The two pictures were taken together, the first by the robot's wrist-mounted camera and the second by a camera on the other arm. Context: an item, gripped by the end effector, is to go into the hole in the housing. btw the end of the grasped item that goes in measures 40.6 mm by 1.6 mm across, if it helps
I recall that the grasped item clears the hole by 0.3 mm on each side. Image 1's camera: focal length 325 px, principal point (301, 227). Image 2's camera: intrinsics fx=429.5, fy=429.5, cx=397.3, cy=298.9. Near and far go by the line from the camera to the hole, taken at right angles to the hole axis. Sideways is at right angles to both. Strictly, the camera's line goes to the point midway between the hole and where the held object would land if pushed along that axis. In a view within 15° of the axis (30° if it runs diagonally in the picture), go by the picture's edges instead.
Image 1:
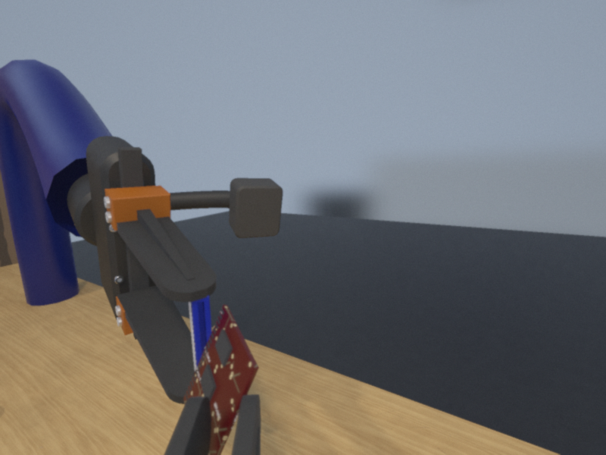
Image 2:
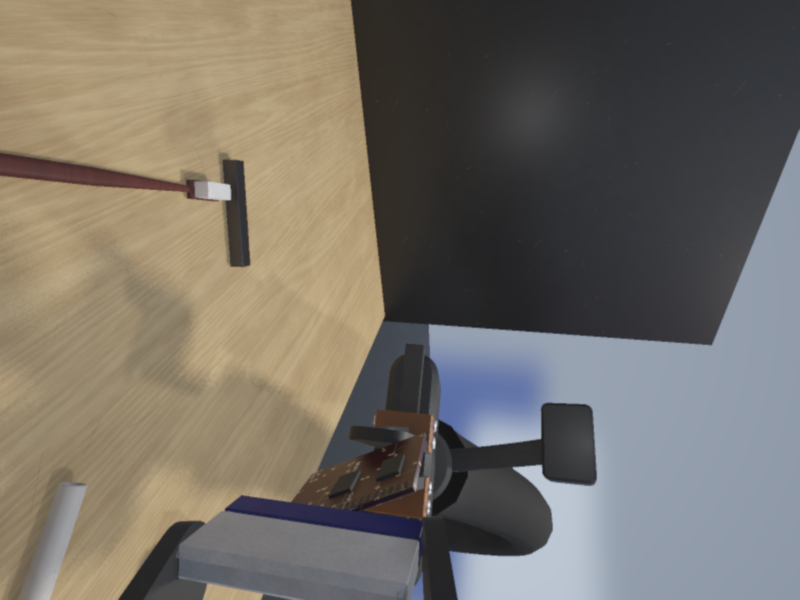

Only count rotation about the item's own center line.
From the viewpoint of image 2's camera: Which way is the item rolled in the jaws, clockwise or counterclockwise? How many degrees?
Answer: 27° counterclockwise
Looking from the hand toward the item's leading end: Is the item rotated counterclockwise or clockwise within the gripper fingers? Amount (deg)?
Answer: 27° clockwise
